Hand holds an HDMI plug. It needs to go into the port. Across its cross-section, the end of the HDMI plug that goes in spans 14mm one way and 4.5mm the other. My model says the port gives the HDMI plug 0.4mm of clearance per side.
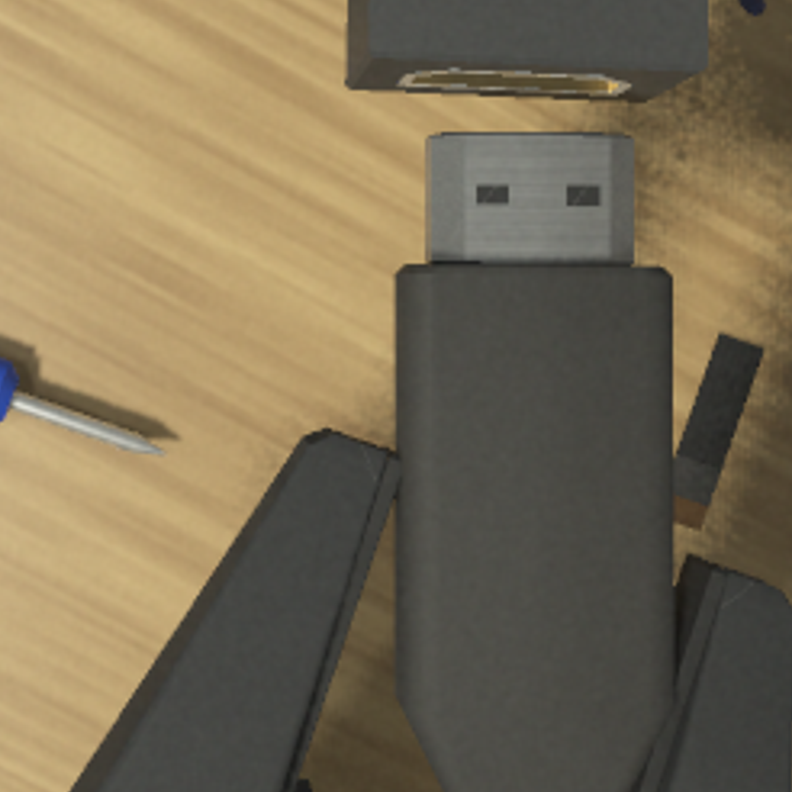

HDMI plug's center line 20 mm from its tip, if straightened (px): (526, 428)
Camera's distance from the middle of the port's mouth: 12.4 cm
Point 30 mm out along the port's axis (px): (509, 505)
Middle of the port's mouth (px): (516, 81)
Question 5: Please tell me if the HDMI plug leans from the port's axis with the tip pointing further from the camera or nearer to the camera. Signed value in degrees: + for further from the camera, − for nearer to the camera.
-4
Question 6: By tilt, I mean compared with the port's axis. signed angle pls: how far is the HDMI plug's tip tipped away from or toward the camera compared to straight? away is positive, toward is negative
-4°
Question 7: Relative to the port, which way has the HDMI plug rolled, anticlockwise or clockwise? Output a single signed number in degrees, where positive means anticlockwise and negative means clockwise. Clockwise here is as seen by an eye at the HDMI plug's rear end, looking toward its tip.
1
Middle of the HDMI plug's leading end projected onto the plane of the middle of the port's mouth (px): (532, 69)
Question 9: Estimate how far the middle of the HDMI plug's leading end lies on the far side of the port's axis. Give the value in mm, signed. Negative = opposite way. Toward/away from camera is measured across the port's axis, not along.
-4.8
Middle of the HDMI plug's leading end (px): (531, 134)
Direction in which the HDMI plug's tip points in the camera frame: [0.01, -1.00, 0.04]
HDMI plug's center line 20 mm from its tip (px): (531, 427)
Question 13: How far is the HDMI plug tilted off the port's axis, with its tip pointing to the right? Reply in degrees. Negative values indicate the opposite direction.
-1
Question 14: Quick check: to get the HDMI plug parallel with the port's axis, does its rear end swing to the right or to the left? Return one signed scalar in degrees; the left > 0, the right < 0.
1
